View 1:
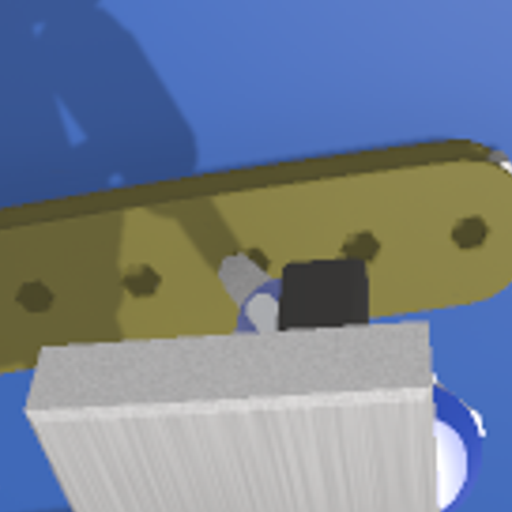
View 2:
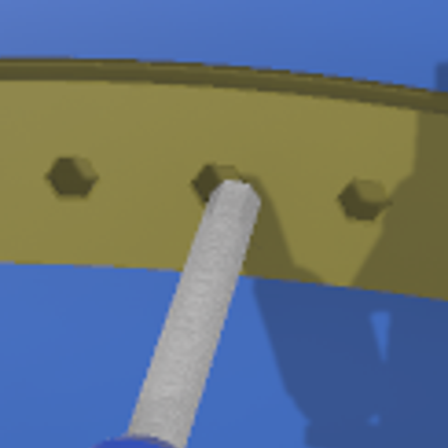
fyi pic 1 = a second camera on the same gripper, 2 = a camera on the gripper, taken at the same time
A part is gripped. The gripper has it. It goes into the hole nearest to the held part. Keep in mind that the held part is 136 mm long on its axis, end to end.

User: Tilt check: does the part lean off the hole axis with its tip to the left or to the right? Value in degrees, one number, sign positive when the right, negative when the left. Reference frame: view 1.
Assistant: -8
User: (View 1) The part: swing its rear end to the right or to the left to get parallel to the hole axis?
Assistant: left
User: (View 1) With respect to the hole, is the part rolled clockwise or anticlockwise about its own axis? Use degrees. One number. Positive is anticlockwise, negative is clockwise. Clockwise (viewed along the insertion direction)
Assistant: 0
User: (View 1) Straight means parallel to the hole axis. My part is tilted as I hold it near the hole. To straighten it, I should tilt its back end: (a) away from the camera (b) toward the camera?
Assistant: a
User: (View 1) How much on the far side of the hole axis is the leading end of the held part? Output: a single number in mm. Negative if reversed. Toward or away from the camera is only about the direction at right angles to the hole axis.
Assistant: 0.2
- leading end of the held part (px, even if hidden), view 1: [236, 271]
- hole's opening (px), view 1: [249, 265]
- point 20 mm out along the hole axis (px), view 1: [252, 308]
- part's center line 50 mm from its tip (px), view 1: [274, 314]
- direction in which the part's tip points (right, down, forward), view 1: [-0.28, -0.22, 0.93]
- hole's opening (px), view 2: [218, 187]
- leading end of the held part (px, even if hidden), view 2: [236, 195]
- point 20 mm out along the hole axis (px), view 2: [216, 237]
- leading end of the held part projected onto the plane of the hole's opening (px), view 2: [236, 189]
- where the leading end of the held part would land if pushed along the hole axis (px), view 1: [235, 266]
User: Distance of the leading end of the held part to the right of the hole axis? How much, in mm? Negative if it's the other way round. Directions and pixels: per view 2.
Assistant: 3.3
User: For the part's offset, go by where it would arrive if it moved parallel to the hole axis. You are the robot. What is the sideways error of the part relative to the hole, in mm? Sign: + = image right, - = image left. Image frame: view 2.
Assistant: +3.3 mm
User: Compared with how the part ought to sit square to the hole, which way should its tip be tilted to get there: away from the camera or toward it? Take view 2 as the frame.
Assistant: Away from the camera
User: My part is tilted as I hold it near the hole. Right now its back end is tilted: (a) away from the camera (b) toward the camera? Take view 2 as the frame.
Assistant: a
